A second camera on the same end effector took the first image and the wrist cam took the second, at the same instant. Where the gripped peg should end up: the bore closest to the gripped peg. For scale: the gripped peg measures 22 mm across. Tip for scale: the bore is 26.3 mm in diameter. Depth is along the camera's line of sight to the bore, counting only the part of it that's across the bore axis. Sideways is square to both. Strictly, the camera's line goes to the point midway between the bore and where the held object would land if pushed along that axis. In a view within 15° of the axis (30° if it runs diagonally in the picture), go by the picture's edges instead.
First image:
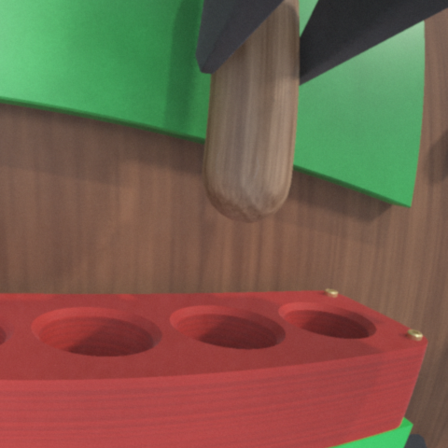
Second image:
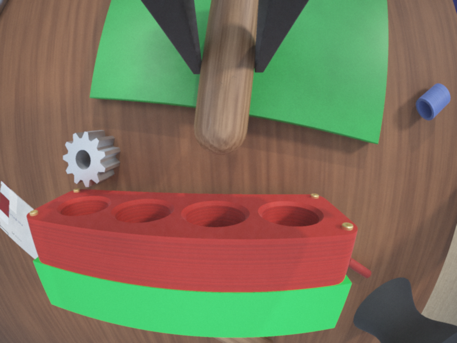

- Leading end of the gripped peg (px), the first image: (240, 221)
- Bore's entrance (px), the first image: (228, 324)
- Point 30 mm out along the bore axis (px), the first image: (243, 200)
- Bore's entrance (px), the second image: (215, 212)
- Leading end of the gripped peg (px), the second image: (217, 154)
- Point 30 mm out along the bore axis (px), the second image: (215, 142)
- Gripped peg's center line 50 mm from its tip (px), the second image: (231, 39)
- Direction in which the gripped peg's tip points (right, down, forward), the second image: [-0.11, 0.98, 0.18]
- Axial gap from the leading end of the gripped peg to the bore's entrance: 24.9 mm
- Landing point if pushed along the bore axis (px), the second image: (217, 210)
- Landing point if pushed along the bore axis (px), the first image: (227, 321)
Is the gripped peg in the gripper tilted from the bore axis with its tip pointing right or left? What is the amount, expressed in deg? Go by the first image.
Left, 4°
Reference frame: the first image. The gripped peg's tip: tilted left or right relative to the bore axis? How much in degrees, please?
Left, 4°
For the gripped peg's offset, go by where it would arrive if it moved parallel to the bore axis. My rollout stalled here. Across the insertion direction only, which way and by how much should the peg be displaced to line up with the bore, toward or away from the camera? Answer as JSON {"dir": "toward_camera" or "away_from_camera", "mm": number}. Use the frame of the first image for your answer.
{"dir": "toward_camera", "mm": 2.4}
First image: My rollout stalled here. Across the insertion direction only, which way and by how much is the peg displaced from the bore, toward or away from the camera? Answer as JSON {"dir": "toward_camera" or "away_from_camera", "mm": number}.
{"dir": "away_from_camera", "mm": 2.4}
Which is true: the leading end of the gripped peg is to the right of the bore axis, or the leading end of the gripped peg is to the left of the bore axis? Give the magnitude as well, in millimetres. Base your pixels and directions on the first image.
Left, 0.4 mm
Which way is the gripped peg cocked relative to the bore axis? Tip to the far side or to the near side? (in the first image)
Near side
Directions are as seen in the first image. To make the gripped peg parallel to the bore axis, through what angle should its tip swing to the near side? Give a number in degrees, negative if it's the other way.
-4
